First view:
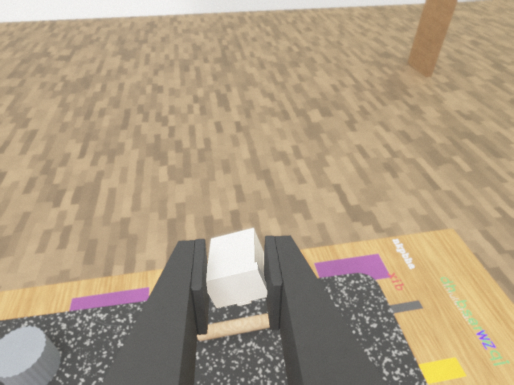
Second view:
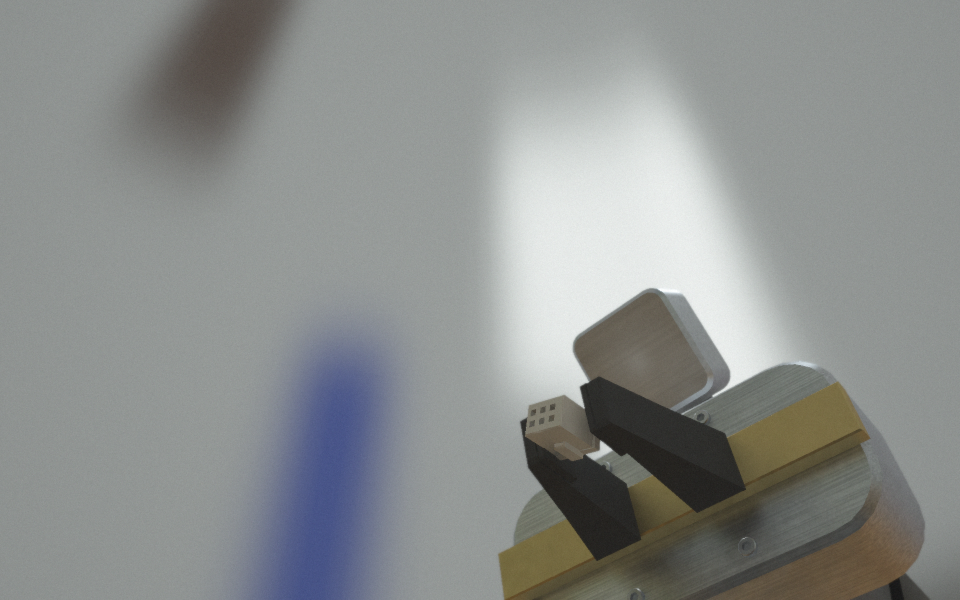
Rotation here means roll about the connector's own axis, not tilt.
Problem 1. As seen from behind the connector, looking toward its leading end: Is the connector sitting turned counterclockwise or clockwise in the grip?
Counterclockwise
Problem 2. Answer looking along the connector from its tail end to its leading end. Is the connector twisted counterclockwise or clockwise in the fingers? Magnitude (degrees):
18° counterclockwise
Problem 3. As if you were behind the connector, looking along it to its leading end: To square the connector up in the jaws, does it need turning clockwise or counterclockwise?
Clockwise
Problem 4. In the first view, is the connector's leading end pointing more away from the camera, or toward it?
Away
